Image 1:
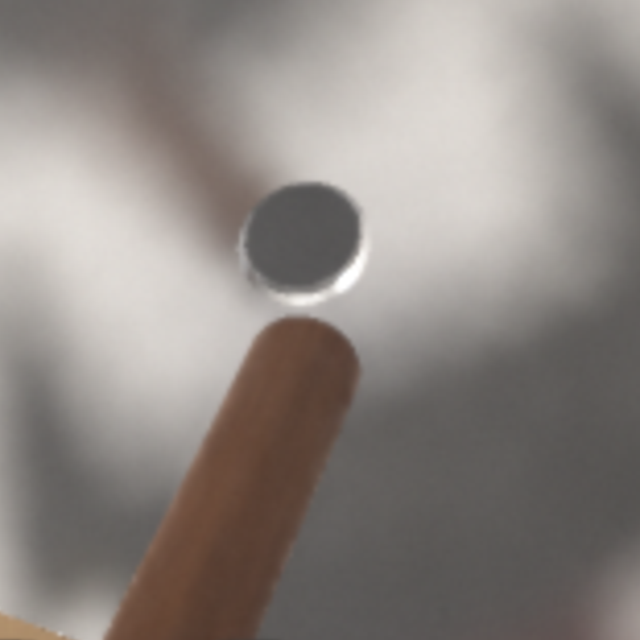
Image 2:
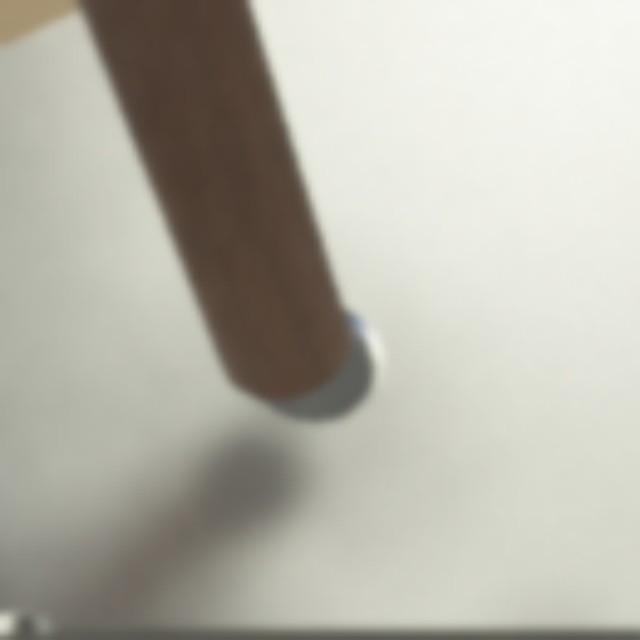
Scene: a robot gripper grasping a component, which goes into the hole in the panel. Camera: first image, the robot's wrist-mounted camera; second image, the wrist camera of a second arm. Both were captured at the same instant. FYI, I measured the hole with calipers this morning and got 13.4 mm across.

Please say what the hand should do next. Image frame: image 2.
Swing the component's rear end 19 degrees right and 3 degrees closer to the camera, pivoting on its tip. Shift the component 2.8 mm right and 7.2 mm farther from the camera. Then push it straight in.

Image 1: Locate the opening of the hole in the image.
(303, 244)

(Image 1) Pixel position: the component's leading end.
(303, 368)

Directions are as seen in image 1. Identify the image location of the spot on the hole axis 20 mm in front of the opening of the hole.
(322, 331)

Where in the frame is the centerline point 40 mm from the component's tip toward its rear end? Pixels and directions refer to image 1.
(204, 585)

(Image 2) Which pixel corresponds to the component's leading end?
(285, 345)

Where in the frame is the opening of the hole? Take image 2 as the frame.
(311, 360)

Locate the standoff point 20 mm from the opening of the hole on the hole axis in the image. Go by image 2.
(336, 253)

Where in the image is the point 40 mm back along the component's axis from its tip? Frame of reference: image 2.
(180, 44)

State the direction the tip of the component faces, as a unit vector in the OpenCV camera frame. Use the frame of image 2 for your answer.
[0.21, 0.65, 0.73]

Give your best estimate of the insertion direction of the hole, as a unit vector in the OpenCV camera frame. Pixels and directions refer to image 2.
[-0.10, 0.57, 0.81]

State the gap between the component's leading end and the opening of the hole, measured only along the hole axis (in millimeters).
13.9 mm

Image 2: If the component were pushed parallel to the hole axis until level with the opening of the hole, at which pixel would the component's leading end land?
(270, 415)

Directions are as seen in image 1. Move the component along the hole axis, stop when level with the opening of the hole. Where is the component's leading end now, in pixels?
(292, 307)

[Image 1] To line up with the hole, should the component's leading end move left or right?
Right

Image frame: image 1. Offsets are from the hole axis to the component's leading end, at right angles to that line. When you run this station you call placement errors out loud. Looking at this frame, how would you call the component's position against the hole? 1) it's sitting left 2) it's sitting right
1
